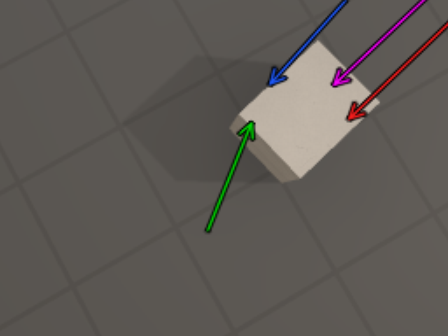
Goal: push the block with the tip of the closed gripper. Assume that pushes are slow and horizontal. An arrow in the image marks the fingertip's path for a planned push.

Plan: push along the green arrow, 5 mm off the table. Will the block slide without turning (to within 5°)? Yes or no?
No
